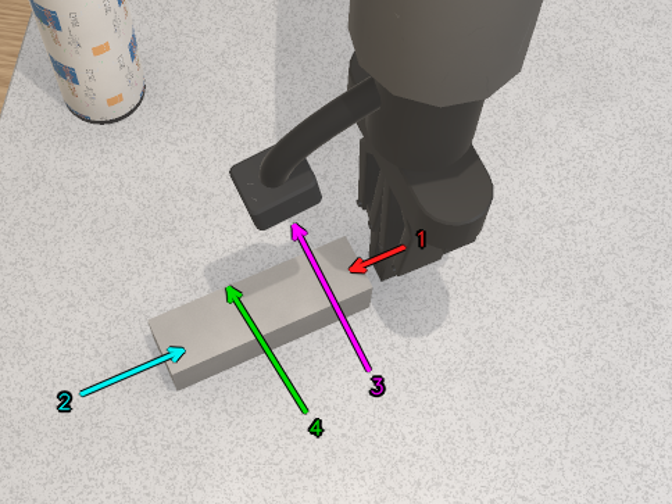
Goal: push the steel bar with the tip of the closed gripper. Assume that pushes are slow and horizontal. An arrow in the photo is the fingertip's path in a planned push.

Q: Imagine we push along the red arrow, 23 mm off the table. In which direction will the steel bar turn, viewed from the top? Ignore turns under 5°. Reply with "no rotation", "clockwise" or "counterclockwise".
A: no rotation
